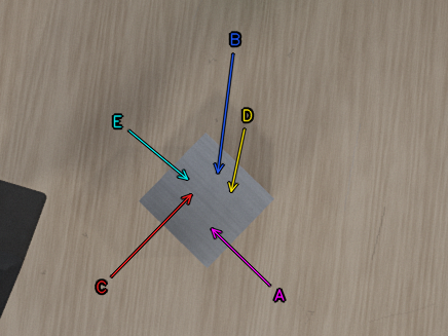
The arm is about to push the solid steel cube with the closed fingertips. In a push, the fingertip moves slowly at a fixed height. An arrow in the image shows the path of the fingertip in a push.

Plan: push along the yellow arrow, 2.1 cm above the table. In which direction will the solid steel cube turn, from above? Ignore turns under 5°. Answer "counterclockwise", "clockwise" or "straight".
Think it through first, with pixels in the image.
The push goes from (244, 129) to (231, 191).
In the image, it goes mostly down.
The center of mass is at (213, 199).
The push's line passes right of the center of mass.
Pushing down, right of the center of mass, turns it clockwise.
Answer: clockwise
